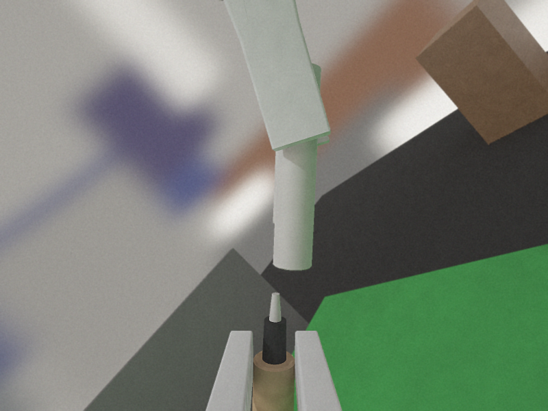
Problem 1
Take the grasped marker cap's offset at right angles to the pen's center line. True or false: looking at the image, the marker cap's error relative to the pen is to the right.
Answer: True

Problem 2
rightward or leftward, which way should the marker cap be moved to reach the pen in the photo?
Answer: leftward
